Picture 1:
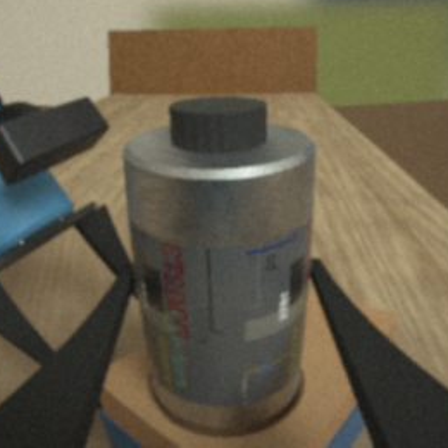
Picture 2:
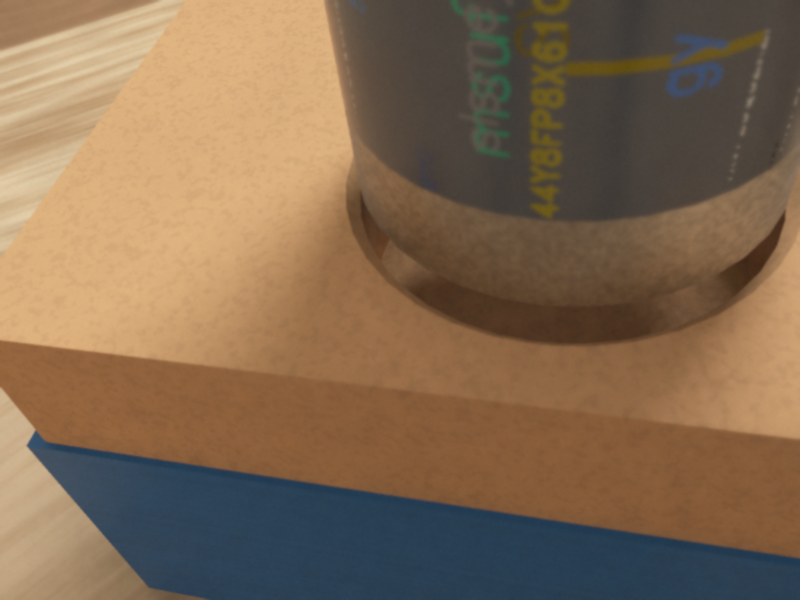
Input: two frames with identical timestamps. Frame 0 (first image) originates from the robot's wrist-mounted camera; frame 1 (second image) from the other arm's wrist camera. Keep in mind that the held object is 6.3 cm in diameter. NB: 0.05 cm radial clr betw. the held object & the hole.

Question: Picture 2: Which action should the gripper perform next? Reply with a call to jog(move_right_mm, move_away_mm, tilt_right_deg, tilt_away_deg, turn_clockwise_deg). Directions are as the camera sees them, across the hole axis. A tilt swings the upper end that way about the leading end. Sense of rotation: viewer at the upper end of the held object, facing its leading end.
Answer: jog(-0.1, 0.0, 0, 0, 0)

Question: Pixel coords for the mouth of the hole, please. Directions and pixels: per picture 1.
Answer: (225, 379)

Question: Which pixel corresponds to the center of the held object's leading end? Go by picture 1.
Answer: (225, 375)

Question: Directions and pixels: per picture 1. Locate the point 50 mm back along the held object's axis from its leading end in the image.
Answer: (222, 291)

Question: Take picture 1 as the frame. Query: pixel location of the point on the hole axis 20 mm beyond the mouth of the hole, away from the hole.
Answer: (224, 350)

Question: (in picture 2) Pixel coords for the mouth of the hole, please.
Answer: (564, 170)

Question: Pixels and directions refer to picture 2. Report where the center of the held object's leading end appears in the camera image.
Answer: (566, 155)

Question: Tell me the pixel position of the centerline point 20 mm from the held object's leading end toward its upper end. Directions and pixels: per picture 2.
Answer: (572, 38)

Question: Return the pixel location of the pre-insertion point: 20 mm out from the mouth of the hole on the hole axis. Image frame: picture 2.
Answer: (570, 56)

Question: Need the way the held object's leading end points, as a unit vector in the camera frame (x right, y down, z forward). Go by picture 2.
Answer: [0.11, 0.65, 0.75]

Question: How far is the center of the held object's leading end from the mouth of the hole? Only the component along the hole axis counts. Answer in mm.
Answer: 2.8 mm

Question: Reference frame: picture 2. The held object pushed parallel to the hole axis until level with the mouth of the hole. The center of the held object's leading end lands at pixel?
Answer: (565, 170)

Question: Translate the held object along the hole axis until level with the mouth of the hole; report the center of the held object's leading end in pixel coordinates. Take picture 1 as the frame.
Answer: (225, 379)

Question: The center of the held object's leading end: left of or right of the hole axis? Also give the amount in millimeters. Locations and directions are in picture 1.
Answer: 0.0 mm

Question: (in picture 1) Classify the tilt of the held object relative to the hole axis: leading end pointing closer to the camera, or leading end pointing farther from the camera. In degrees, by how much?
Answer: 0 deg
